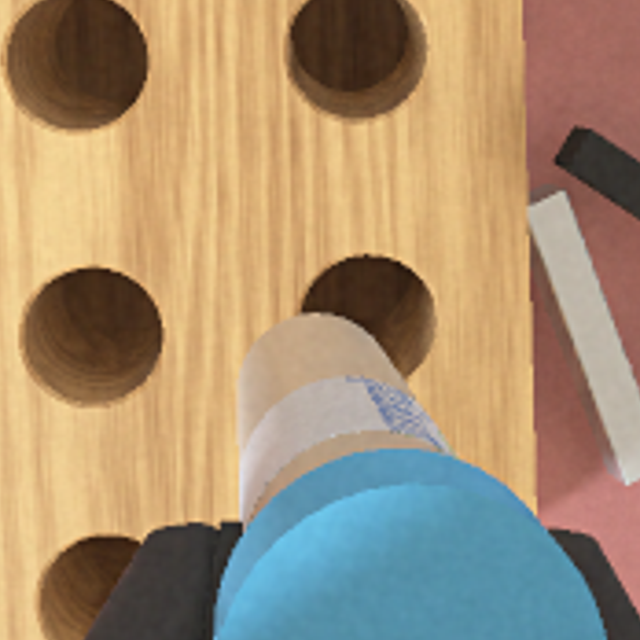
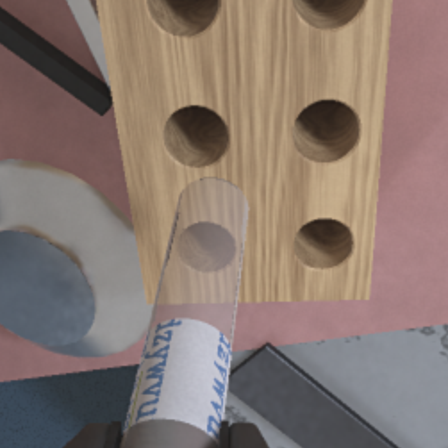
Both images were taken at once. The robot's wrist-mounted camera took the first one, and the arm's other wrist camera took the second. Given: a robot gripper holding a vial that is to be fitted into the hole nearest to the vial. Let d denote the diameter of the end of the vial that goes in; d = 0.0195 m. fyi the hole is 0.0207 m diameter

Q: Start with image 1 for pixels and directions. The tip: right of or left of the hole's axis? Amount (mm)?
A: 8 mm left

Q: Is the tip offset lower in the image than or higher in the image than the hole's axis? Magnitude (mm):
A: 1 mm higher

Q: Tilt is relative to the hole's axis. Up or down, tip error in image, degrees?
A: Down 6°

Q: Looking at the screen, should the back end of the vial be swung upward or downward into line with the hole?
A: downward

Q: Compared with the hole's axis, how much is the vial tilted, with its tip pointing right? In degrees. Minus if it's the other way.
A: -3

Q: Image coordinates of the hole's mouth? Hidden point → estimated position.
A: [368, 323]

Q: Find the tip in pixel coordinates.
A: [315, 390]

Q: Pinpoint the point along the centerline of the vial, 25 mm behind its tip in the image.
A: [326, 425]

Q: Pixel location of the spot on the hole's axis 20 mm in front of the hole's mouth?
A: [374, 355]

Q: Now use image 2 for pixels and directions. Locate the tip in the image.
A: [213, 205]

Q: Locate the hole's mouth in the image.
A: [195, 138]

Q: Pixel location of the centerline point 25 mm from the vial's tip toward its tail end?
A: [203, 264]

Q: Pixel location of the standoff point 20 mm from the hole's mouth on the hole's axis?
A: [190, 167]

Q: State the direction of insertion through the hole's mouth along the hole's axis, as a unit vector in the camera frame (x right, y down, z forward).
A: [0.05, -0.65, 0.76]

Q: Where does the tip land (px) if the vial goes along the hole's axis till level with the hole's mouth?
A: [221, 141]

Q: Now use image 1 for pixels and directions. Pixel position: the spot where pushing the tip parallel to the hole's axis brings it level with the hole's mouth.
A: [313, 317]
